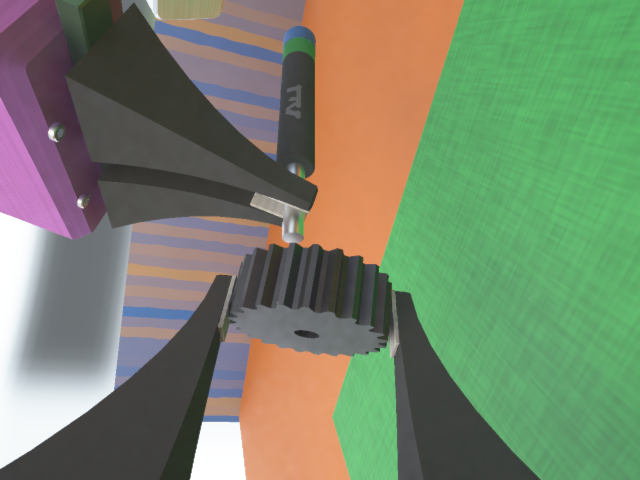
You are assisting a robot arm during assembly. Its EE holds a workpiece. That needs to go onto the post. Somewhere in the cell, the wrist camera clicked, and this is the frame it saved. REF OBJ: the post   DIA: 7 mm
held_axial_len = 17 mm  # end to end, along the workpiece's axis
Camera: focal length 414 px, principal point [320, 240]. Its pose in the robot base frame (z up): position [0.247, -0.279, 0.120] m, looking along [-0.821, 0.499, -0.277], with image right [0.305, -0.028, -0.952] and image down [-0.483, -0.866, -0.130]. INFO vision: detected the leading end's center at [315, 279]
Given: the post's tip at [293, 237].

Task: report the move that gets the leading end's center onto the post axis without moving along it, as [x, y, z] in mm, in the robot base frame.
[0.8, 0.2, 7.9]
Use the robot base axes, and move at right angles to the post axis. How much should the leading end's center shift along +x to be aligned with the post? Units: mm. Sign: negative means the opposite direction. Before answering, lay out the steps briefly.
Move right ≈ -7.4 mm, along [0.27, -0.02, -0.96]
Move to the far side ≈ -2.9 mm, along [-0.96, -0.01, -0.27]
x: -7.4 × 0.27 + -2.9 × -0.96 = 0.8 mm
So: 0.8
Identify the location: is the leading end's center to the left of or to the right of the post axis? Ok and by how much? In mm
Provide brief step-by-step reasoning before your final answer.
Leading end at [315, 279], post at [293, 237]
Gap along the axis ≈ 13.1 mm
Pushed straight on, it lands at [315, 242]
Its miss has a component of 22.9 px right
Scale that way ≈ 3.1 px/mm
Offset = 22.9 / 3.1 = 7.4 mm
So: Right, 7.4 mm
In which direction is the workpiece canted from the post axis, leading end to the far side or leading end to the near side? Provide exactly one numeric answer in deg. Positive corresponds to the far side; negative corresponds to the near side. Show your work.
Leading end at [315, 279]
10 mm back along its center line: [310, 309]
If it were straight, that would be at [315, 309]
The difference has a component of 0.4 px to the far side
At about 1.21 px/mm, that's 0.4 / 1.21 = 0.3 mm
Its rear end leans asin(0.3 / 10) = 2° that way, so its leading end points to the near side
So: -2
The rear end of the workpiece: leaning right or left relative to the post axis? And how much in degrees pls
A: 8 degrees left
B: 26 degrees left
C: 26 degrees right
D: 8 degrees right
A
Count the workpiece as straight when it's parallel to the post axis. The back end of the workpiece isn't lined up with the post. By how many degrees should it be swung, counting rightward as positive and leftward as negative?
+8°
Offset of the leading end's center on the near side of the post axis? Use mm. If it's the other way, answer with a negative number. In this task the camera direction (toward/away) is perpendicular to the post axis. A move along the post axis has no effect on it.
-2.9
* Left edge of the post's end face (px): [282, 237]
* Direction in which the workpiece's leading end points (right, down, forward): [0.14, -0.87, 0.48]
